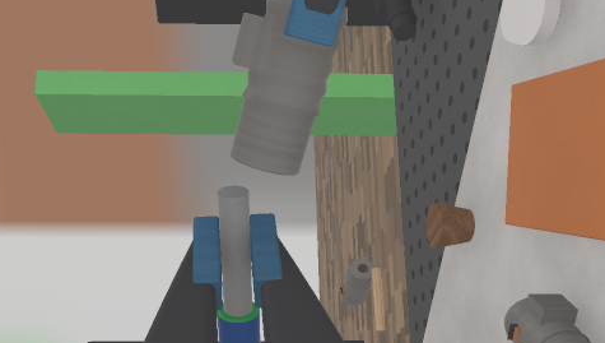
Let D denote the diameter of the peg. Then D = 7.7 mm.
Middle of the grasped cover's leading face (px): (264, 164)
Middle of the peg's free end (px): (233, 191)
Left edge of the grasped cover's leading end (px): (229, 155)
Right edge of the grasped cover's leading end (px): (298, 172)
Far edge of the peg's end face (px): (233, 185)
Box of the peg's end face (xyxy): [217, 185, 248, 198]
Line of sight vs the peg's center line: 66°
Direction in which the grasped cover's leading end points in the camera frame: [-0.24, 0.92, 0.32]
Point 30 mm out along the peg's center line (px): (227, 68)
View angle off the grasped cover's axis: 79°
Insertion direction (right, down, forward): [0.05, 0.88, 0.47]
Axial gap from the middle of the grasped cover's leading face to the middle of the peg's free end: 5 mm
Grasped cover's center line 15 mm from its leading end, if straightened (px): (263, 104)
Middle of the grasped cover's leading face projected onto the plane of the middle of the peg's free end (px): (264, 182)
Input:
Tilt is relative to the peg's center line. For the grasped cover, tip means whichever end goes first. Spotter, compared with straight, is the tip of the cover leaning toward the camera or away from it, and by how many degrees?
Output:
Toward the camera, 10°
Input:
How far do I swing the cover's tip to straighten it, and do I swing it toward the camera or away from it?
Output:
10°, away from the camera
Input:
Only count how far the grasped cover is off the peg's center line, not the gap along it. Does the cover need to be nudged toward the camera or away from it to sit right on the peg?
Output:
Toward it
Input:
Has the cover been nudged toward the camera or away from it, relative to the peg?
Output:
Away from it
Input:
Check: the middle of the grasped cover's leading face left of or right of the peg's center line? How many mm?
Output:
8 mm right
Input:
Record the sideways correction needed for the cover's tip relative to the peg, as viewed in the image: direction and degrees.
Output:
Right, 17°
